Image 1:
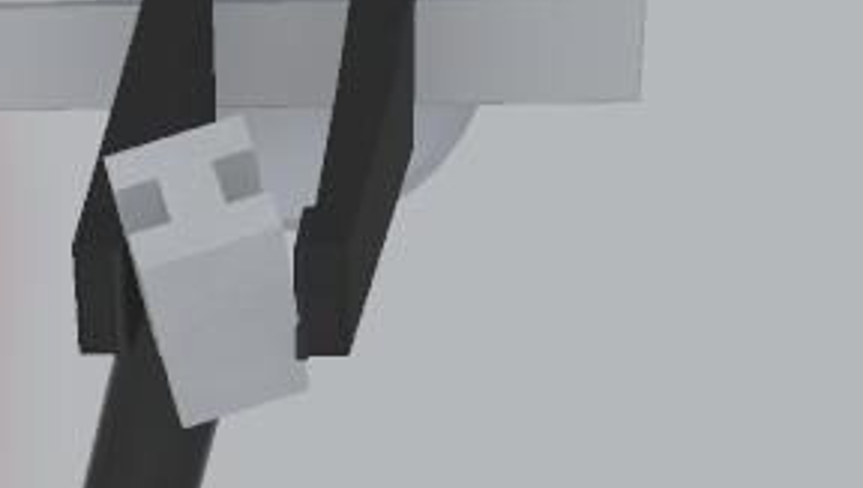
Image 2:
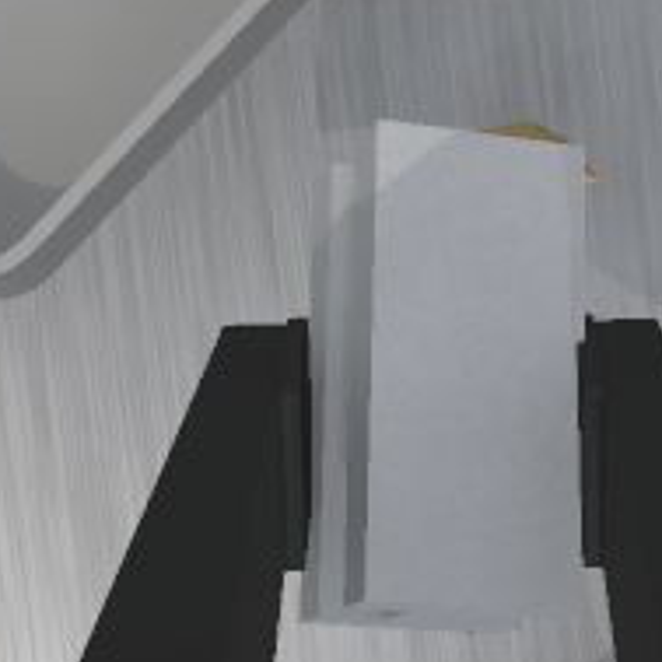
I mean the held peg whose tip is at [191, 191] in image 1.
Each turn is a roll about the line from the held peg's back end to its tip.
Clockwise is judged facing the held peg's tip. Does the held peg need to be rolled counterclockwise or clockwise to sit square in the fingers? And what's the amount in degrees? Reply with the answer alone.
20° clockwise
